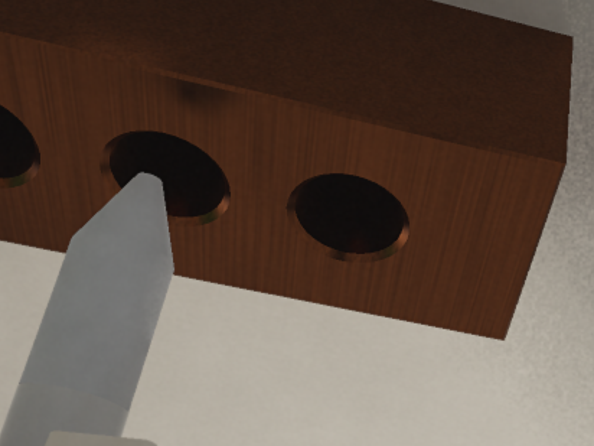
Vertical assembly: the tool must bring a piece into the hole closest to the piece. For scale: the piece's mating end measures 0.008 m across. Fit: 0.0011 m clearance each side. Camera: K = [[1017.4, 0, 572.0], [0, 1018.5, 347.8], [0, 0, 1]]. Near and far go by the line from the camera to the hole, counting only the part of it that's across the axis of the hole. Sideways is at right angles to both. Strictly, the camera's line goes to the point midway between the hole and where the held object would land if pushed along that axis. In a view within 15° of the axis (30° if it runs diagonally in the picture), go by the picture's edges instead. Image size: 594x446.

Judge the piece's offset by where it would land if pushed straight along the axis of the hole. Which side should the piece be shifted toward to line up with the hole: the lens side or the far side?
the far side
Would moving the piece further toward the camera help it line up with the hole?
No
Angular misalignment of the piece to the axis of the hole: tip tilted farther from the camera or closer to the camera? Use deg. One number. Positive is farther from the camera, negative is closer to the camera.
-20
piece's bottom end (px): (149, 179)
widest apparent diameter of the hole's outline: 122 px
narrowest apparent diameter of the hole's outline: 77 px
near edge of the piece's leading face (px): (151, 174)
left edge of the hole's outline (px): (108, 156)
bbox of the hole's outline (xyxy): [107, 136, 222, 221]
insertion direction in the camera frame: [0.03, -0.77, 0.64]
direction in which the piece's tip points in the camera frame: [0.15, -0.93, 0.35]
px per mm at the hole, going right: 11.9
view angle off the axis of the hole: 47 degrees
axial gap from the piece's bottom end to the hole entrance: 5.8 mm
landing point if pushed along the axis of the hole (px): (169, 134)
